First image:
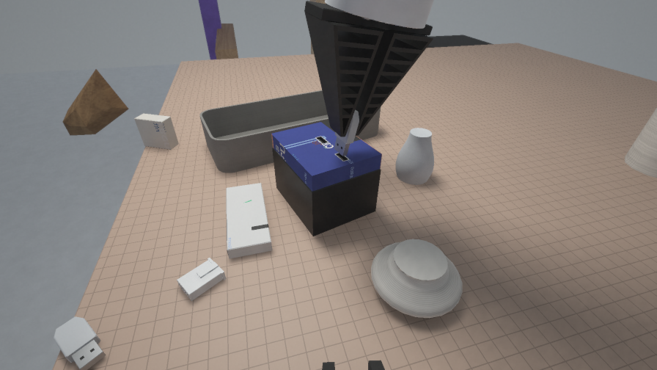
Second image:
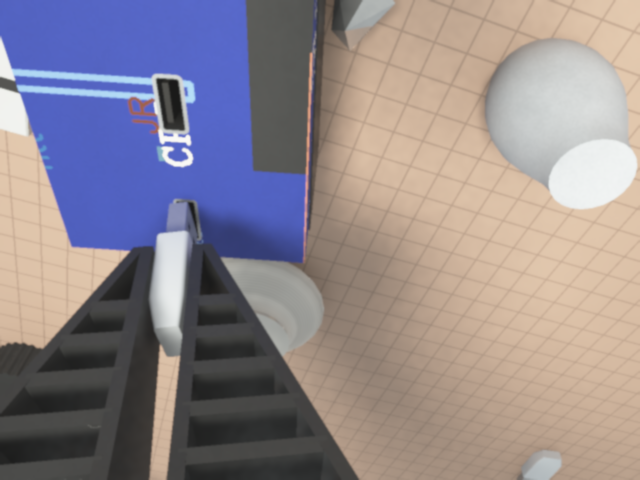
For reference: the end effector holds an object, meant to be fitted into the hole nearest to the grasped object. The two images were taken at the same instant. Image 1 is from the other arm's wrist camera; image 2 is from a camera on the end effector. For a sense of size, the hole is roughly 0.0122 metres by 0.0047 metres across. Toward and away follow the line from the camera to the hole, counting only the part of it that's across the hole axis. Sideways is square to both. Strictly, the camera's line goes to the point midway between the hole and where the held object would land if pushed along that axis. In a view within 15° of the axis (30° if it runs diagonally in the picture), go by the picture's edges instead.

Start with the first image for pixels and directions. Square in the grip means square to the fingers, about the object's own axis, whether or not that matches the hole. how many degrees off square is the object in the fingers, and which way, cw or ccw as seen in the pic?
5° ccw
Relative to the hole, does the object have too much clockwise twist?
No.
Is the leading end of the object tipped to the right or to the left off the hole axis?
Left
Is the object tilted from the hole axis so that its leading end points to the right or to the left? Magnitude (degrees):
11° left
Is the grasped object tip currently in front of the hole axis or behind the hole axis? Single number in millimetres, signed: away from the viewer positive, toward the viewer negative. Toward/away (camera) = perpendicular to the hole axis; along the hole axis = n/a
2
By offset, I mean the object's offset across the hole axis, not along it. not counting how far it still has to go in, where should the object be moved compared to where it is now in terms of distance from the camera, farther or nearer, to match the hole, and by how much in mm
nearer, 2 mm
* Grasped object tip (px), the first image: [340, 152]
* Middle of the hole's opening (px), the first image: [341, 156]
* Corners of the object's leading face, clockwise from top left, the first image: [333, 148], [338, 147], [346, 155], [342, 156]
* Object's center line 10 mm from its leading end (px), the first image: [343, 141]
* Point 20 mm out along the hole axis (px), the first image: [342, 134]
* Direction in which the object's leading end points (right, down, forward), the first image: [-0.20, 0.80, 0.57]
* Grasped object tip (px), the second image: [183, 219]
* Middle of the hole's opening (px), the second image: [187, 220]
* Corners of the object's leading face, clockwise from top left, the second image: [169, 203], [187, 201], [197, 235], [180, 236]
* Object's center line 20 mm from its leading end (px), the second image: [178, 279]
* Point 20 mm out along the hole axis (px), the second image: [167, 273]
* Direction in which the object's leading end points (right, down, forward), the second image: [-0.12, -0.71, 0.69]
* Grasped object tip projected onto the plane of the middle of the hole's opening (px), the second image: [186, 212]
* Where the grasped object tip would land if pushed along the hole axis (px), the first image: [340, 155]
